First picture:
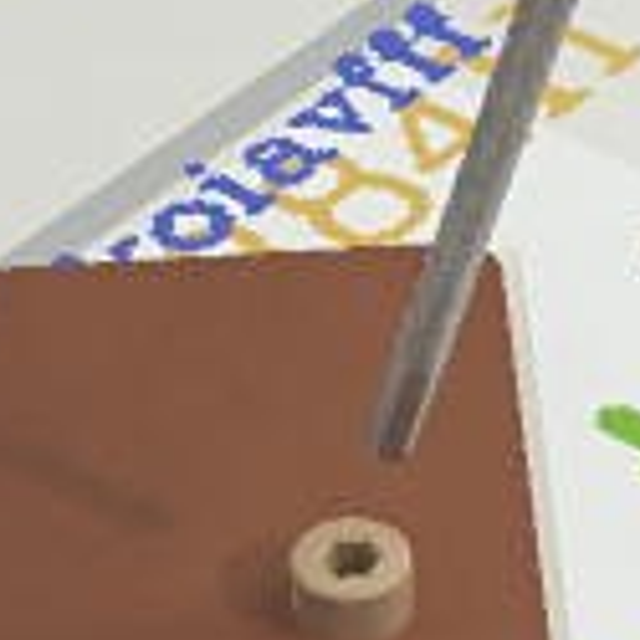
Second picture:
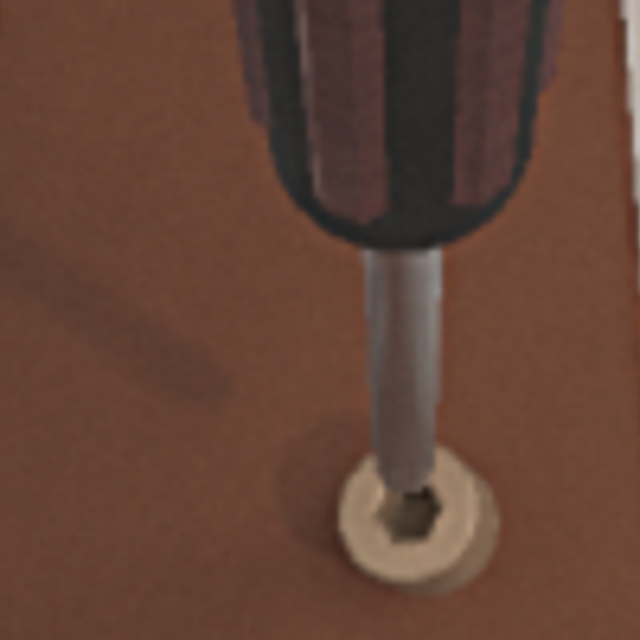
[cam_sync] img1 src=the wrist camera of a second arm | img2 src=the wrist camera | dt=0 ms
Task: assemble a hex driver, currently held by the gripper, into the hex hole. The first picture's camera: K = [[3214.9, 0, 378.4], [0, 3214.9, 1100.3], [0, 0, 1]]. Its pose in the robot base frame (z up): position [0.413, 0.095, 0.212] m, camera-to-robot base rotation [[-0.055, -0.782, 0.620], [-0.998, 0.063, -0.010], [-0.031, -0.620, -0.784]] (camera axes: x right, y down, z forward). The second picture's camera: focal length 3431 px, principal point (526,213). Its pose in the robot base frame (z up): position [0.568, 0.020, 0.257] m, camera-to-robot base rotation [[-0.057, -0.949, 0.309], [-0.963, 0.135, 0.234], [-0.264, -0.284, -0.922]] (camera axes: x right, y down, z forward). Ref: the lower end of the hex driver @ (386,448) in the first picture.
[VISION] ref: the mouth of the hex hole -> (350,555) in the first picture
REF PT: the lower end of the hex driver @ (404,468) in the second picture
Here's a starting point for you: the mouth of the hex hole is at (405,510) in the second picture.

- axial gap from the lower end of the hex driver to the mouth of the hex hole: 11.8 mm
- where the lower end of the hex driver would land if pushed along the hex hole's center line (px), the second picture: (451,503)
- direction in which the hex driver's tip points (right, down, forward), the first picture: [-0.26, 0.58, 0.77]
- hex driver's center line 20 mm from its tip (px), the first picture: (452,264)
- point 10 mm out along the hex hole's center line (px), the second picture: (364,481)
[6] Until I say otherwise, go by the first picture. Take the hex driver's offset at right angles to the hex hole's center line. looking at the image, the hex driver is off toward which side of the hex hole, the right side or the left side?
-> the right side
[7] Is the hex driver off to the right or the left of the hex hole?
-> It's off to the right.
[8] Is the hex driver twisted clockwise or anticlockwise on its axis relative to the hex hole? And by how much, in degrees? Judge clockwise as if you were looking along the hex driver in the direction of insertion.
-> 2° clockwise
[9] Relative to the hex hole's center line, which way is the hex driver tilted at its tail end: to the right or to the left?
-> right
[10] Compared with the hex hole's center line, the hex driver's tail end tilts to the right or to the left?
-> right
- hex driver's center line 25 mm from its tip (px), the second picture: (403,387)
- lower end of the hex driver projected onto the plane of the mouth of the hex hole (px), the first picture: (390,552)
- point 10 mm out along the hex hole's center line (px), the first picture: (345,468)
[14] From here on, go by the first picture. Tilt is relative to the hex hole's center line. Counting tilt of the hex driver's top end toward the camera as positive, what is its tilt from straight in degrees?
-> 2°
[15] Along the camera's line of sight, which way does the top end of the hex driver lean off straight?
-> Toward the camera
